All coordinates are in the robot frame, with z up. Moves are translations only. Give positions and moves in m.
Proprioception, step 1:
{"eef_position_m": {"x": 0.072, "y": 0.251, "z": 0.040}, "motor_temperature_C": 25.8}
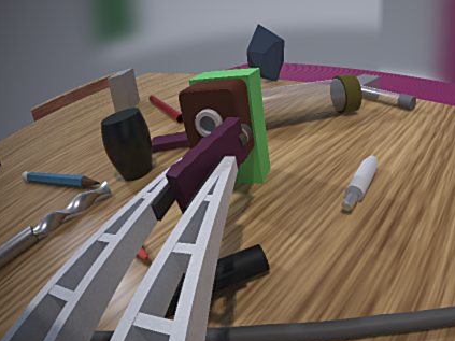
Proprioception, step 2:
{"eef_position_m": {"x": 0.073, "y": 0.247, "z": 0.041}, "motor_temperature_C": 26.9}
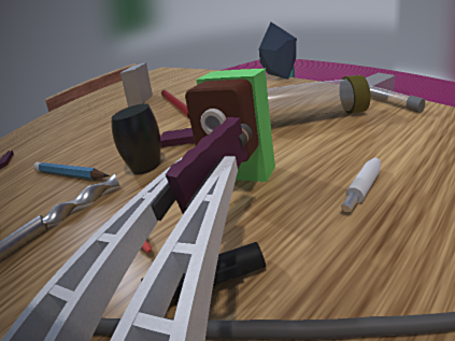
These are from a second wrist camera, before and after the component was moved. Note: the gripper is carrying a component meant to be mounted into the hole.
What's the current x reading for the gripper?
0.073
